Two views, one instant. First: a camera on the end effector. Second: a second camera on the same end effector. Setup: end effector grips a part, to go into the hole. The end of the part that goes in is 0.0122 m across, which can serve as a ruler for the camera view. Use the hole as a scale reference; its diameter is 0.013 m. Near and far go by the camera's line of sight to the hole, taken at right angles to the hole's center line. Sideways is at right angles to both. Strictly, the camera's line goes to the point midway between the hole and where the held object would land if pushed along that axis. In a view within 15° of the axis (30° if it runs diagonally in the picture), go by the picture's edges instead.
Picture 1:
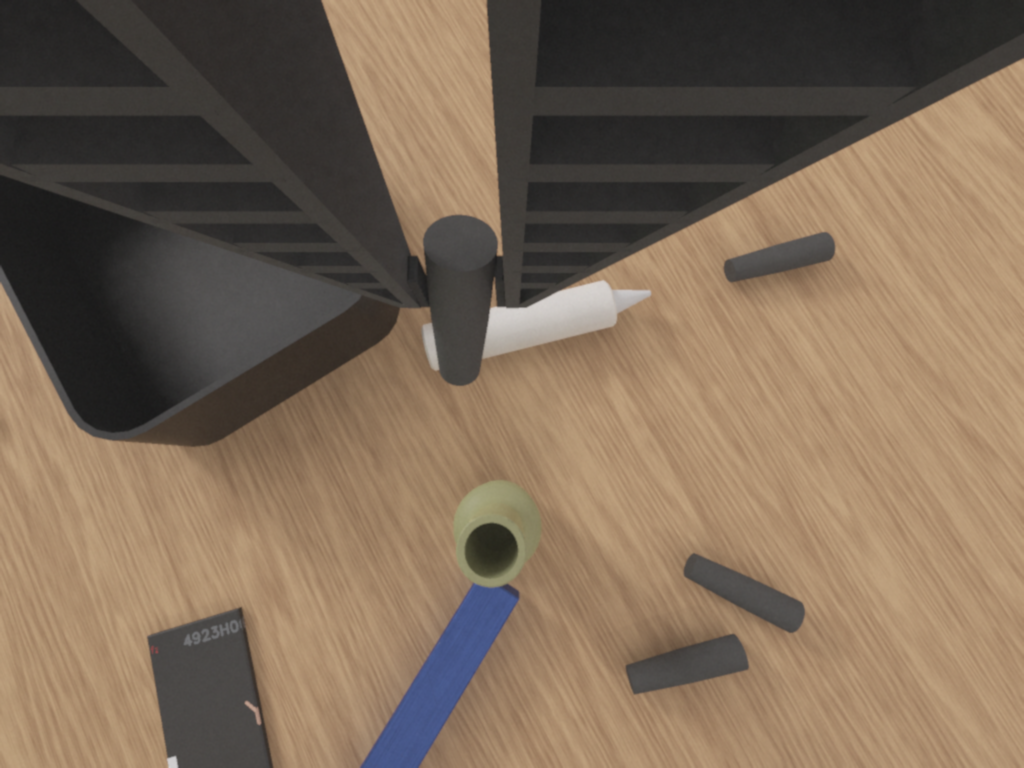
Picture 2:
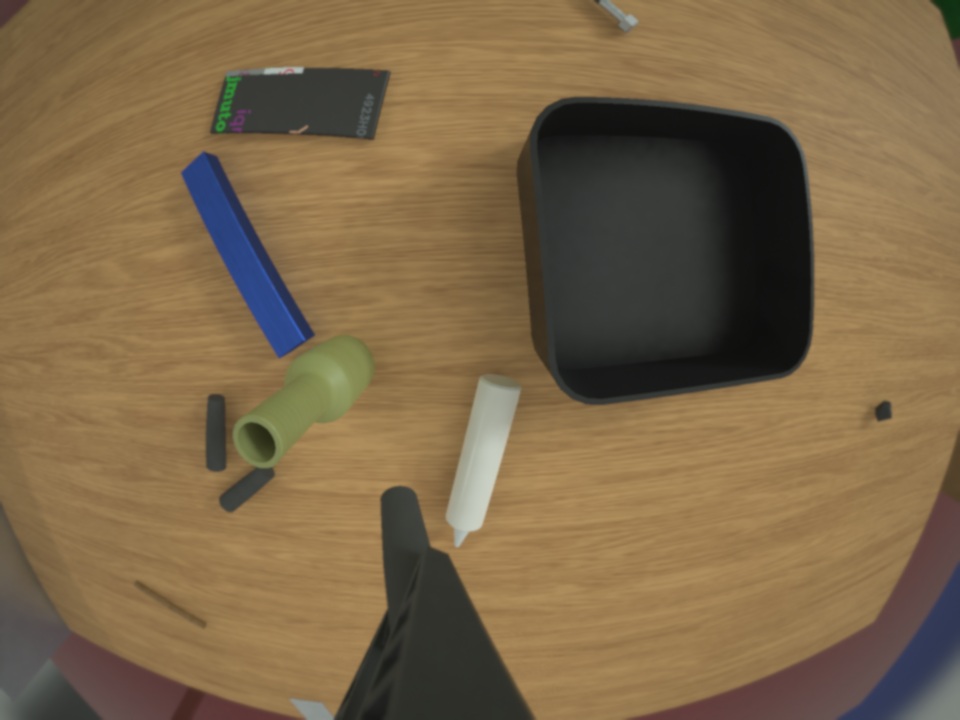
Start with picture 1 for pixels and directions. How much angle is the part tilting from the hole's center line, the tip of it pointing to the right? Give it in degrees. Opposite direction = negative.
-5

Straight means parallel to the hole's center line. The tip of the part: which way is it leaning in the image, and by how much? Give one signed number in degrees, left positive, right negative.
5°

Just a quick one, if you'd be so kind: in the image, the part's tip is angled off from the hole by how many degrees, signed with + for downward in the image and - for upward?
+18°

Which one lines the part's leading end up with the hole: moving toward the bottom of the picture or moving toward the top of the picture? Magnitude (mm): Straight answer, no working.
down, 43.8 mm

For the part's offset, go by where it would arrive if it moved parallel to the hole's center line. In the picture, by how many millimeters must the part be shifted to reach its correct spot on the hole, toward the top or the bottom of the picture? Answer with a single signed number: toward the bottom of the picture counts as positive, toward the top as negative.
+43.8 mm
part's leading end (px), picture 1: x=459, y=367
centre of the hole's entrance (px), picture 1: x=491, y=550
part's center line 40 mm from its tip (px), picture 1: x=460, y=257
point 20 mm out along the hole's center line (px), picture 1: x=487, y=565
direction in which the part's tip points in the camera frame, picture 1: [-0.09, 0.47, 0.88]
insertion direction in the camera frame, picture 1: [0.00, 0.16, 0.99]
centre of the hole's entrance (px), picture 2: x=256, y=442
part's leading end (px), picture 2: x=398, y=499
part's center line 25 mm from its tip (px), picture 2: x=410, y=573
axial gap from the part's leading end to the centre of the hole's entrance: 3.7 mm
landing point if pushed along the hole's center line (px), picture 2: x=400, y=491
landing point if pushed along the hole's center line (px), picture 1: x=461, y=370
